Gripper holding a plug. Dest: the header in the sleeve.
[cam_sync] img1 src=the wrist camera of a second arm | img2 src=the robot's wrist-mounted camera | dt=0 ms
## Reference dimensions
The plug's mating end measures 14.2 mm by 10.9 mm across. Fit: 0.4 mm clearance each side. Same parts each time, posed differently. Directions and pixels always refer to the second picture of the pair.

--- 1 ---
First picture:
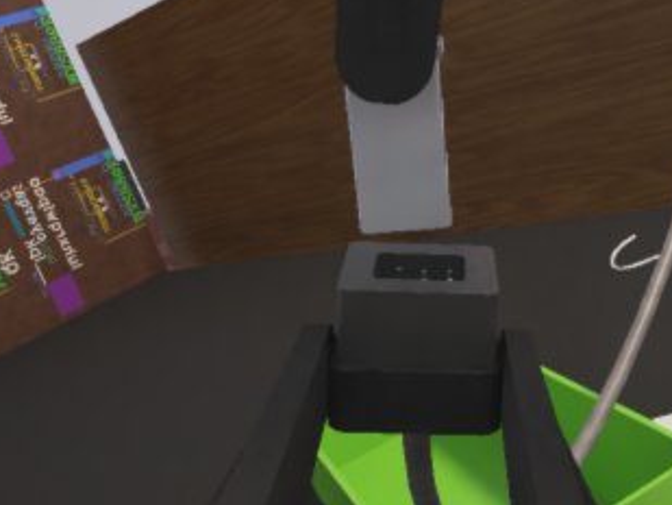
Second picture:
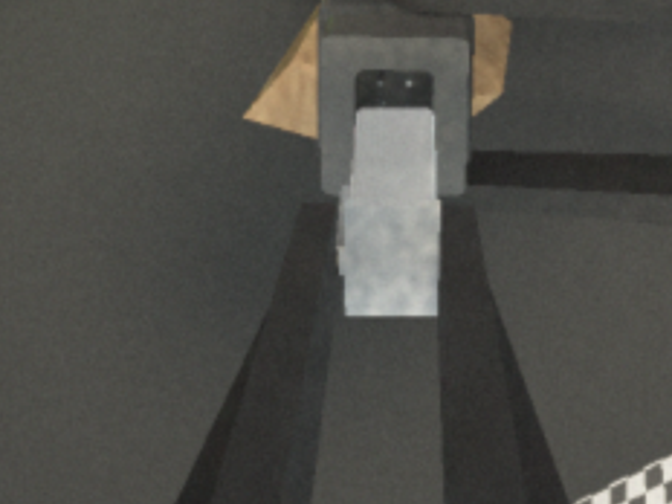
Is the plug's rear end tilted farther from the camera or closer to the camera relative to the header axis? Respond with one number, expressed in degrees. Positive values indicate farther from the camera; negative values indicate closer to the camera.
7
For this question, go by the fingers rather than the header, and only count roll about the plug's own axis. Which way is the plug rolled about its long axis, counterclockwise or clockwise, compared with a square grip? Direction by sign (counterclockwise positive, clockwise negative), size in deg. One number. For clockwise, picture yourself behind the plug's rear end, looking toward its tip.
0
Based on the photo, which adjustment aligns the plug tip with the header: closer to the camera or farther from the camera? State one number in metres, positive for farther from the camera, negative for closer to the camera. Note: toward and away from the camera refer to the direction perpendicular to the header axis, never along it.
-0.0023
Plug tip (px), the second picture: x=394, y=152

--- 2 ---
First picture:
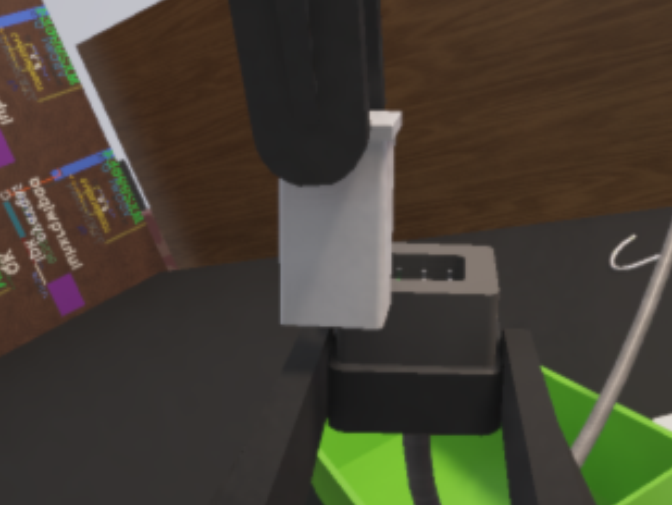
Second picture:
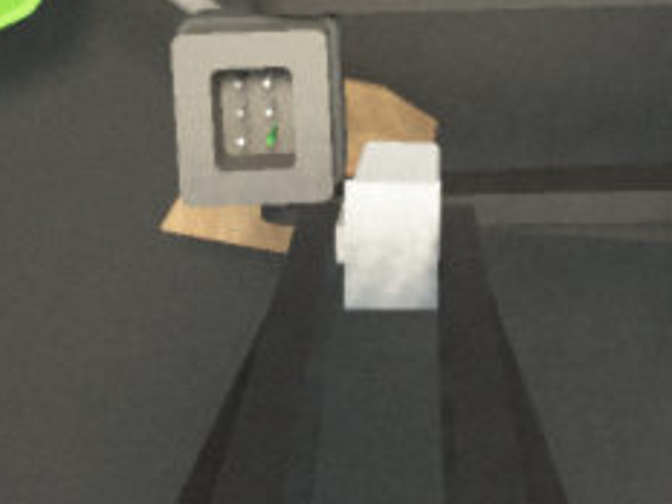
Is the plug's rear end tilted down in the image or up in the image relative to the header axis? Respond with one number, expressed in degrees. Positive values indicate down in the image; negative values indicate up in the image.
0
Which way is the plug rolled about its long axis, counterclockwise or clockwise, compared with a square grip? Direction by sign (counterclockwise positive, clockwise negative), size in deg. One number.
0
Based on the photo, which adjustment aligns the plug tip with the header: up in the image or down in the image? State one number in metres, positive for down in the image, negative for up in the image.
-0.0106
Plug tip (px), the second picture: x=400, y=190

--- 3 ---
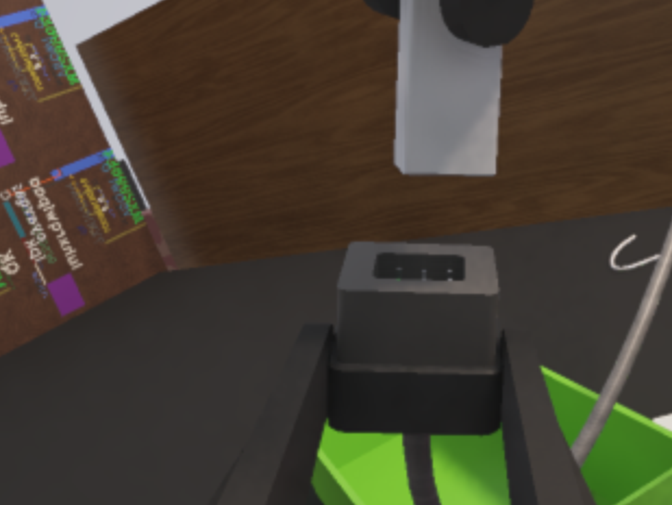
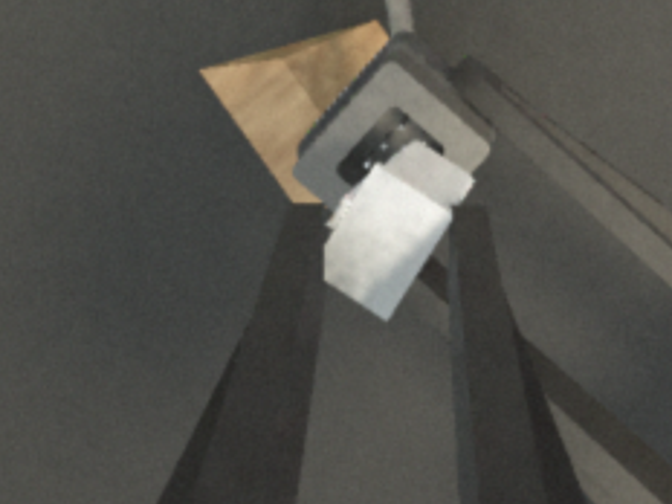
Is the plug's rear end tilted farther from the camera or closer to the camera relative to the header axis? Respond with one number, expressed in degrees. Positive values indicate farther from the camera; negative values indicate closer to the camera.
-3
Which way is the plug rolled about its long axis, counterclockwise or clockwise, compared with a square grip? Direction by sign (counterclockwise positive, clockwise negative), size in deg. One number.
-31
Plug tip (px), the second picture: x=418, y=198

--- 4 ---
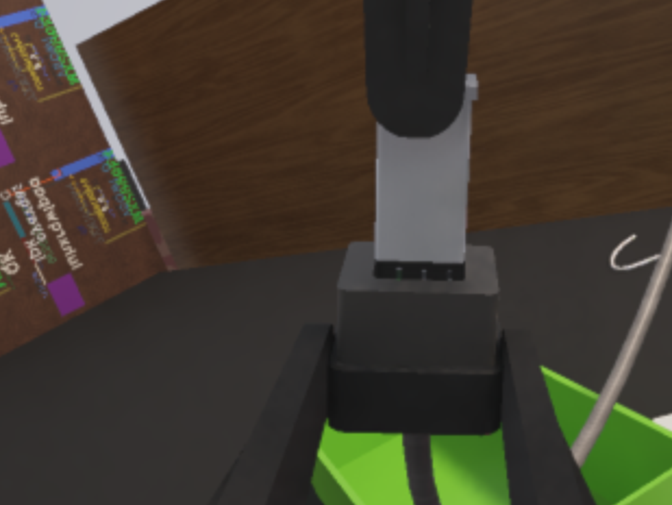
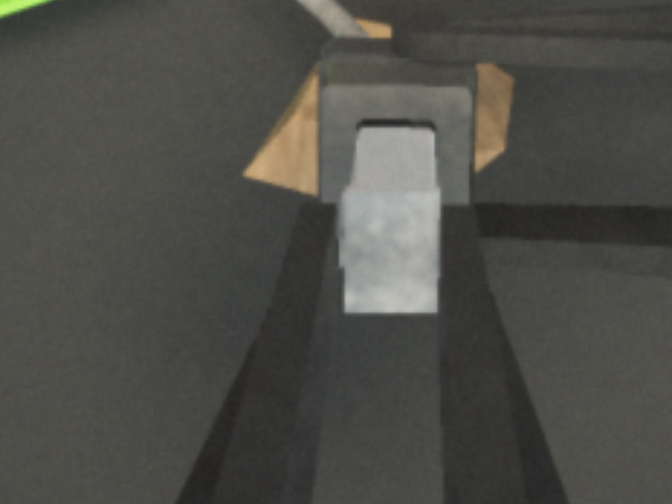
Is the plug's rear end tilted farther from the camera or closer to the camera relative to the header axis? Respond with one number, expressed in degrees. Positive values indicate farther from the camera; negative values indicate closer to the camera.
0
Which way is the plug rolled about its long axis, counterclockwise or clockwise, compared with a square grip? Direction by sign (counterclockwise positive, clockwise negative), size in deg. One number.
0
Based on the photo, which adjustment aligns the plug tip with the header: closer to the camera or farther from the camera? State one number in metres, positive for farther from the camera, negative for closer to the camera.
0.0000
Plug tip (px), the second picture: x=395, y=174
